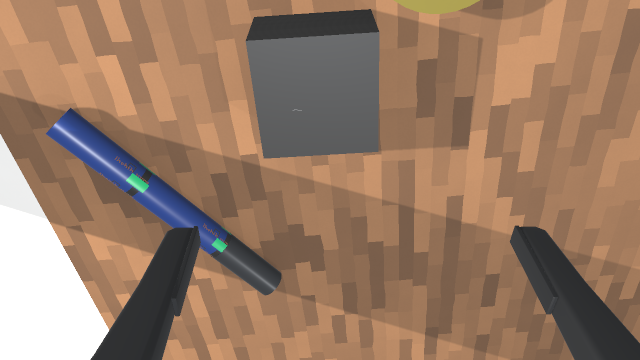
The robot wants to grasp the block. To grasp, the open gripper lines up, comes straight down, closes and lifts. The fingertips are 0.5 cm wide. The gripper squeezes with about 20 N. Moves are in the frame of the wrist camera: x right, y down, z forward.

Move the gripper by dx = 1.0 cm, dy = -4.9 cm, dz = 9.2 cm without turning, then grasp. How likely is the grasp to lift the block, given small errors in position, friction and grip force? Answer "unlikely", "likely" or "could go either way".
unlikely

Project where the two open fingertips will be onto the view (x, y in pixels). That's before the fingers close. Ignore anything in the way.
[279, 91] and [447, 91]

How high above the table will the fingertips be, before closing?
1.6 cm

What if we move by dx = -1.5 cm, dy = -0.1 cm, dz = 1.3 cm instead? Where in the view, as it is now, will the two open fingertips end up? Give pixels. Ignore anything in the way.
[154, 223] and [432, 223]

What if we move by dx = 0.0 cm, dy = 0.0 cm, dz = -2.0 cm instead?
[171, 246] and [555, 245]

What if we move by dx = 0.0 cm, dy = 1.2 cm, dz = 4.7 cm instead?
[236, 253] and [453, 252]
